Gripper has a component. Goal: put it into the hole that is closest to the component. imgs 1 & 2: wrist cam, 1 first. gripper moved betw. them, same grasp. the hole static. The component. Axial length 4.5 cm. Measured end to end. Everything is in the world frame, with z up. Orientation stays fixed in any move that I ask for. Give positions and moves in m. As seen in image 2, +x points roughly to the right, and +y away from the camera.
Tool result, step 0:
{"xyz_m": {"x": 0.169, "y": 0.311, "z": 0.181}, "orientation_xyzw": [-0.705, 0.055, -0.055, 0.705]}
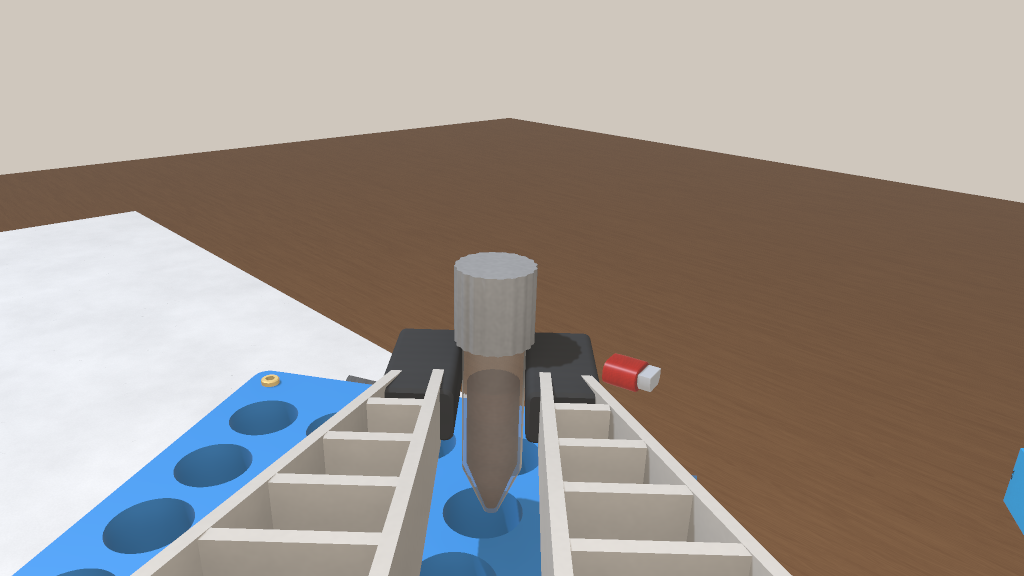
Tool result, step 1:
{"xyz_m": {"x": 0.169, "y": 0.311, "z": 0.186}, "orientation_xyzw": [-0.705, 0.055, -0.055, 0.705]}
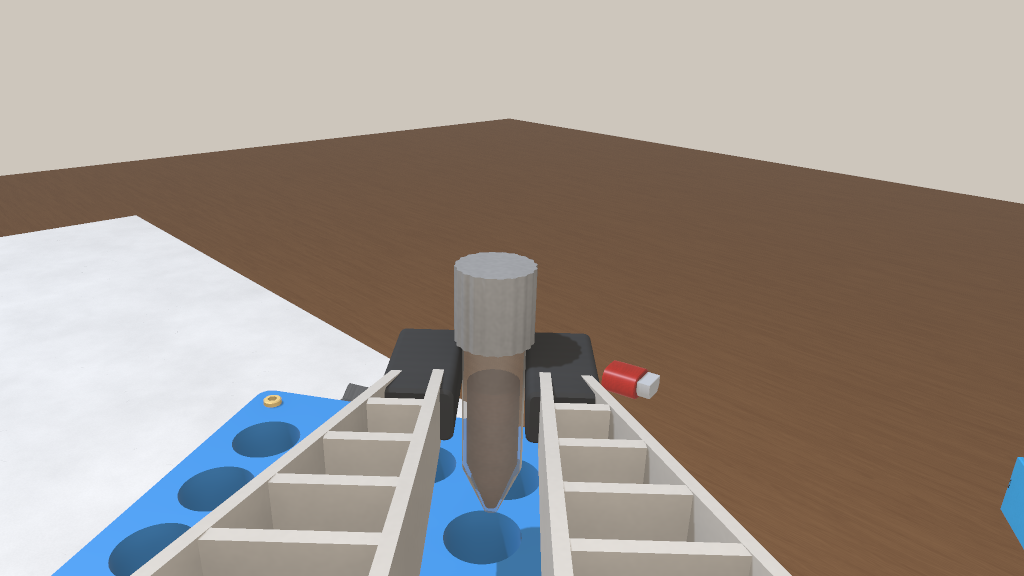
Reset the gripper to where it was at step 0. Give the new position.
{"x": 0.169, "y": 0.311, "z": 0.181}
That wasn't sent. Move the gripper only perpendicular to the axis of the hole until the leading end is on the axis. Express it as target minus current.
{"x": -0.001, "y": 0.000, "z": 0.000}
